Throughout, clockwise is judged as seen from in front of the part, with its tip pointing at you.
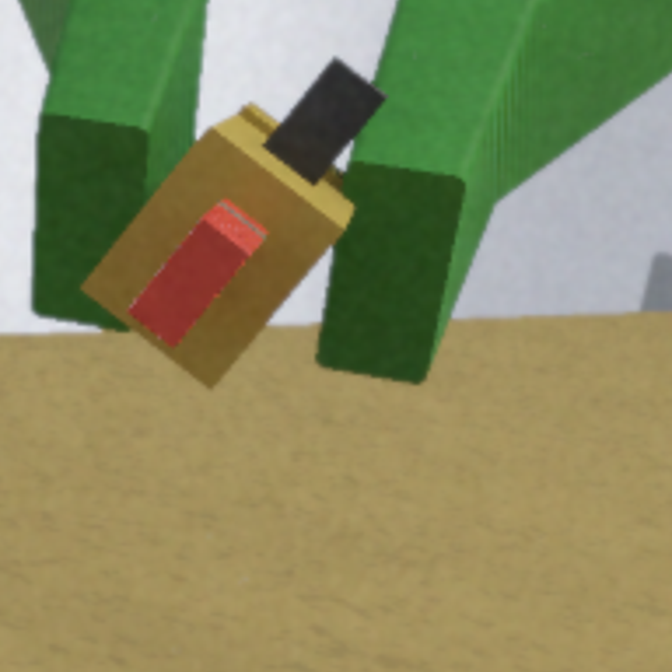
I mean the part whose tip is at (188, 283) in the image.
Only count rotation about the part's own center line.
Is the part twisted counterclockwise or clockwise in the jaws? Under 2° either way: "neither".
Clockwise
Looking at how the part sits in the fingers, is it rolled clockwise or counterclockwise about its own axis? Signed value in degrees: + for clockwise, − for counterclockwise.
28
